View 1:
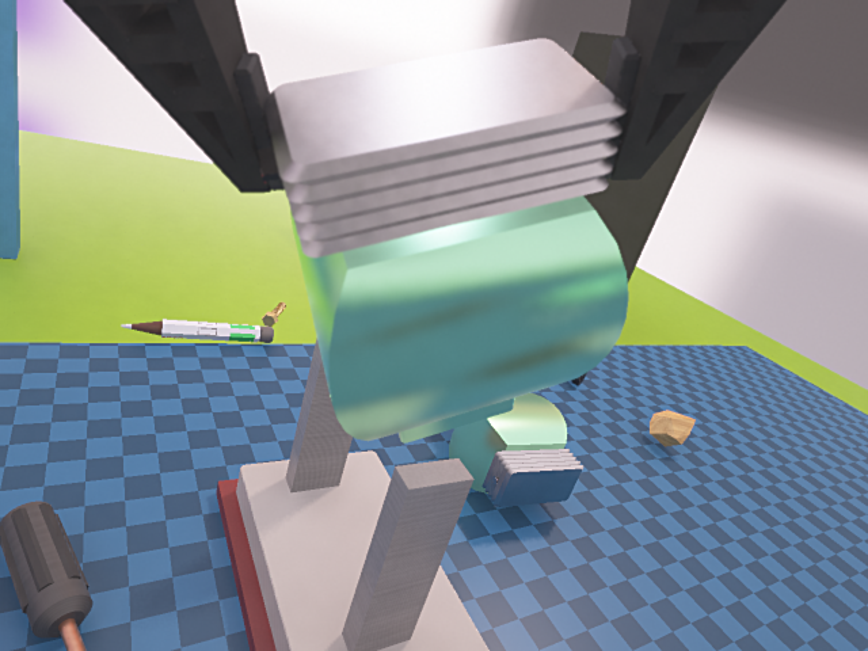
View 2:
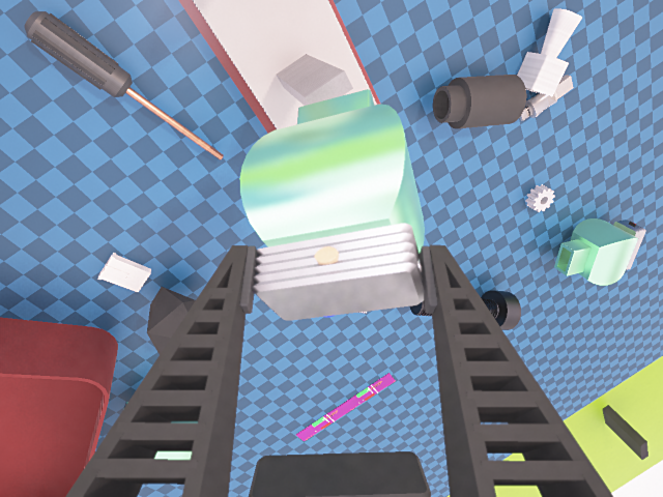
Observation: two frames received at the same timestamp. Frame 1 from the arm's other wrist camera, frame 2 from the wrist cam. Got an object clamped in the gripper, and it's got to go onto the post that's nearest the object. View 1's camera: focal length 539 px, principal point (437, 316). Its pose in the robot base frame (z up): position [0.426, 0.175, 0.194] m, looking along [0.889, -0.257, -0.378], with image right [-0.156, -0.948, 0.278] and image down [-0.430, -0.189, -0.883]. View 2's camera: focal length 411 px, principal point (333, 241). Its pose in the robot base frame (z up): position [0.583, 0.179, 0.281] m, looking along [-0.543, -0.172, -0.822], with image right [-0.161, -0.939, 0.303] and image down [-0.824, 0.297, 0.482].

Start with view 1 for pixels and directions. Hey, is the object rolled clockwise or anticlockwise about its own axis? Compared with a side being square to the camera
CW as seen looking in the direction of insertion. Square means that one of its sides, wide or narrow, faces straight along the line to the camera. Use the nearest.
anticlockwise
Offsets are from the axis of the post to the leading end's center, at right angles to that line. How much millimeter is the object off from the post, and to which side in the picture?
3 mm to the left
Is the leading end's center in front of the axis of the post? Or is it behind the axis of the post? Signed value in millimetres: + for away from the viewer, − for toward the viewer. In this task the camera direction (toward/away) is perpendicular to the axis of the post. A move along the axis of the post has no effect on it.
-4
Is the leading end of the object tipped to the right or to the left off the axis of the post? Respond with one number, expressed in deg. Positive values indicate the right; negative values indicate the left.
11
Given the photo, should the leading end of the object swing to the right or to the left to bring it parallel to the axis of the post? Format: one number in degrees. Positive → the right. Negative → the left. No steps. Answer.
-11
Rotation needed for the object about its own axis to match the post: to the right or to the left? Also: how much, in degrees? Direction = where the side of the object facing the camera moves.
right, 8 degrees
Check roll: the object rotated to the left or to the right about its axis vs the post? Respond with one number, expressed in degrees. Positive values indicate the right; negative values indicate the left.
-8
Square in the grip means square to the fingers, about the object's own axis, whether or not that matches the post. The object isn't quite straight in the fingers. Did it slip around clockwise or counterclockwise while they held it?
It slipped around counterclockwise, 17 degrees.
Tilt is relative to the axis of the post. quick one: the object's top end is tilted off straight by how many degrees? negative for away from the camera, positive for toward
+30°
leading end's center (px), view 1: (448, 399)
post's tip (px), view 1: (435, 472)
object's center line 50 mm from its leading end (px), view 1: (444, 250)
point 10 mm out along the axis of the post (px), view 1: (445, 443)
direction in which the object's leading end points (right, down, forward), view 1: [0.03, 0.65, 0.76]
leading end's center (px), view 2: (339, 114)
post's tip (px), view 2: (329, 93)
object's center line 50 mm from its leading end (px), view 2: (339, 217)
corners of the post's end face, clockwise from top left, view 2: (304, 97), (344, 70), (353, 88), (314, 114)
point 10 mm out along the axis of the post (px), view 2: (336, 97)
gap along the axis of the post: 25 mm
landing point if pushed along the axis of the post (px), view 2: (321, 101)
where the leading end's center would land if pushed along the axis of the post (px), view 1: (421, 477)
